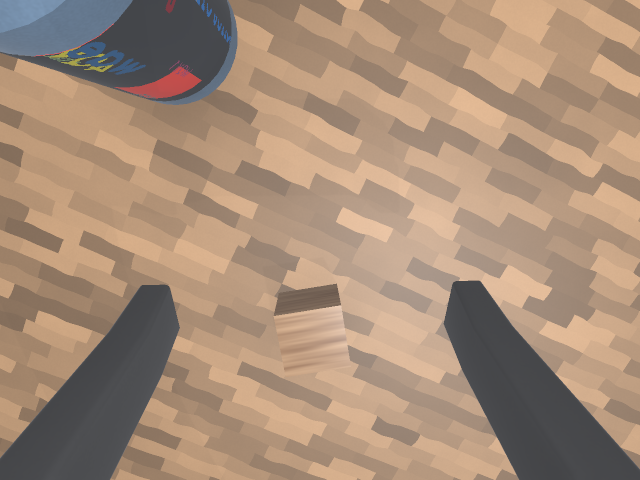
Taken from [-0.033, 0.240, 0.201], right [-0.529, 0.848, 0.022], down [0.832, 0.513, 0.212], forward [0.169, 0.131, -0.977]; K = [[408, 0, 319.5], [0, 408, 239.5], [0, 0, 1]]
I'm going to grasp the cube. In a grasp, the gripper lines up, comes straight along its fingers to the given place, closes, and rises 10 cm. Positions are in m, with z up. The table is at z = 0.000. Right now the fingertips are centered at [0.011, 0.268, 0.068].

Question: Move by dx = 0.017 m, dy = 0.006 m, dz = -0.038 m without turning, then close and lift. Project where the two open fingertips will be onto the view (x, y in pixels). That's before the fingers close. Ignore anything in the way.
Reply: [196, 313] and [408, 310]

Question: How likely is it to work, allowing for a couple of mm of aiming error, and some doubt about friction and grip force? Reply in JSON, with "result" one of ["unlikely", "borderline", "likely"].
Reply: {"result": "borderline"}

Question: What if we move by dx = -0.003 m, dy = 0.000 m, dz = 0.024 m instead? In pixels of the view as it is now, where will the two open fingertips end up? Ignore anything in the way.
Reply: [153, 330] and [481, 325]

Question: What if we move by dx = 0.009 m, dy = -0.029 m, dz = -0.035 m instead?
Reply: [129, 260] and [352, 257]

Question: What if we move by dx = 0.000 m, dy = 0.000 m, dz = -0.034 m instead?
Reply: [201, 277] and [421, 275]

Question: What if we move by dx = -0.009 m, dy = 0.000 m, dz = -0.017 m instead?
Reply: [201, 271] and [446, 268]
